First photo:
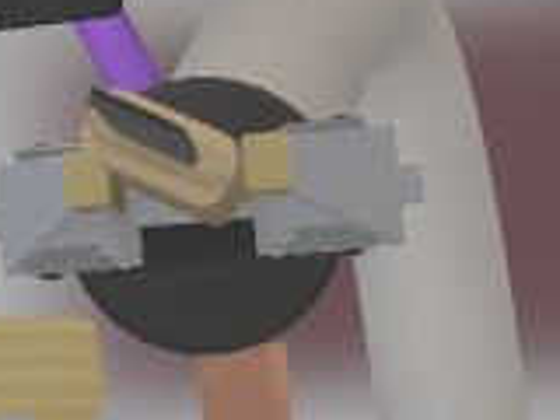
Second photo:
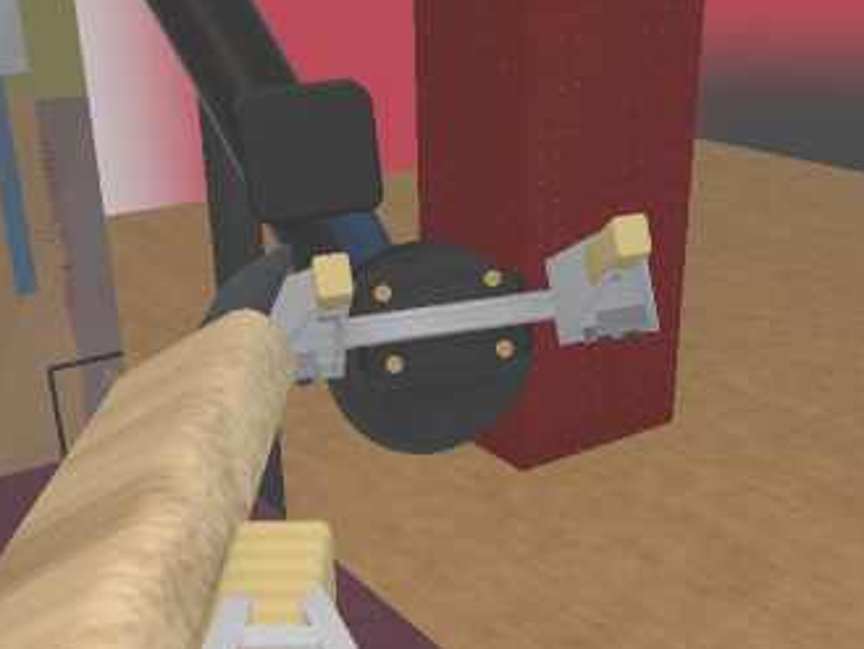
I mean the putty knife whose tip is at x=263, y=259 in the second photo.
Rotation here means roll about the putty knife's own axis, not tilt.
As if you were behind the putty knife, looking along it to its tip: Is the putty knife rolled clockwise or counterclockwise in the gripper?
Counterclockwise
